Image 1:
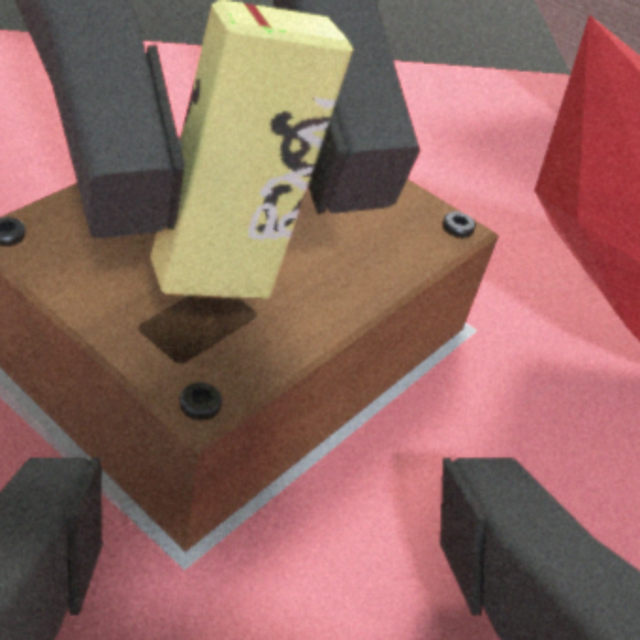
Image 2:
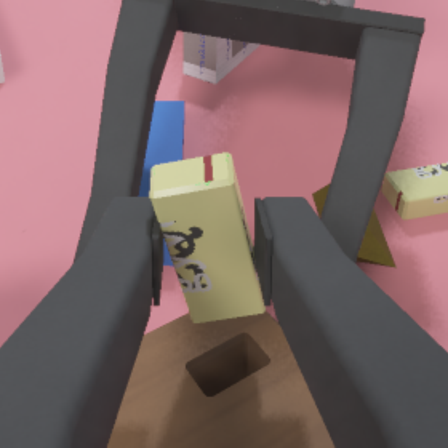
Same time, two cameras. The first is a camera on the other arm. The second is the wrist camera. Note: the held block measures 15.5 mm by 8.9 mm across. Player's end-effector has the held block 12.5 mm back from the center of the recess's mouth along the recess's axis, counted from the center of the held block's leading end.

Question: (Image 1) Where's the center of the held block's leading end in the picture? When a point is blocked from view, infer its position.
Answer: [209, 281]
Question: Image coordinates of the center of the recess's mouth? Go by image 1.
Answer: [198, 321]
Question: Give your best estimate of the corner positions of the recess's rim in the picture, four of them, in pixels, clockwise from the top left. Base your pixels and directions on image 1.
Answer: [134, 327], [215, 279], [260, 315], [179, 367]
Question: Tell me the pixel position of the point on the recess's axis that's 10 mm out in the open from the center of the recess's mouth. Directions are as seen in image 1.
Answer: [204, 271]
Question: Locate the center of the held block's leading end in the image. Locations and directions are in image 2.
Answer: [228, 303]
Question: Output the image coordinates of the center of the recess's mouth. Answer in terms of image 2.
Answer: [227, 363]
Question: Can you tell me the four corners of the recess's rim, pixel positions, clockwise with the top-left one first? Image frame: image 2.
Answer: [182, 364], [245, 330], [273, 361], [207, 399]
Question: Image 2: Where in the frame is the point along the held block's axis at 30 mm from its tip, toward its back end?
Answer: [198, 201]
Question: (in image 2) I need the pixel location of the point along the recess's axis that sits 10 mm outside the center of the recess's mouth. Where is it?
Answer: [227, 329]
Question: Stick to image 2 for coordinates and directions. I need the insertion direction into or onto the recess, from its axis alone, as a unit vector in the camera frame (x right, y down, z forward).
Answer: [0.04, 0.90, 0.42]
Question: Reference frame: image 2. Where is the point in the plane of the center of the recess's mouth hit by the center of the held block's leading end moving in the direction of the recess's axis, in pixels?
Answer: [229, 345]
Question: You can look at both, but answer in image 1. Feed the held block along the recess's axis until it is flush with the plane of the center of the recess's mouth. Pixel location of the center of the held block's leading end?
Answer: [201, 344]
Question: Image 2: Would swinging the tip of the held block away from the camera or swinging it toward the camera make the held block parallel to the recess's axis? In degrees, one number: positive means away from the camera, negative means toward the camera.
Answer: -7
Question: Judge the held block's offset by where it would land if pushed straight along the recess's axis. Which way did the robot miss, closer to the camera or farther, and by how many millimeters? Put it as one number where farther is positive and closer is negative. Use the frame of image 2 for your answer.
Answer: +5 mm
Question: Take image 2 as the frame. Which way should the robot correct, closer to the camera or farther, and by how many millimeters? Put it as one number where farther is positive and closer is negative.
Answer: -5 mm
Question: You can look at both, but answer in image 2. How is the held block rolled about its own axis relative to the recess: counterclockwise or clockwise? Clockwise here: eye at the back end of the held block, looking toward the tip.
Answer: Clockwise
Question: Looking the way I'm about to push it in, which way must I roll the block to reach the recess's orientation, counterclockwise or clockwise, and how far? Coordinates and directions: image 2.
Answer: Counterclockwise, 31°.
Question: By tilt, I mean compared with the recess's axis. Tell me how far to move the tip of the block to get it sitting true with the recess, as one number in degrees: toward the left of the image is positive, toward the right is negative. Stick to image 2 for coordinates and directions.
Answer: 10°
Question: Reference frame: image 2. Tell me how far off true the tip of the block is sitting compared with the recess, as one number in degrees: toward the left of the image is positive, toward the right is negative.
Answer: -10°
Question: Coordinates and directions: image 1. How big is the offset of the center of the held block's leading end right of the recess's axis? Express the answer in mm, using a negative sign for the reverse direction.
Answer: +1
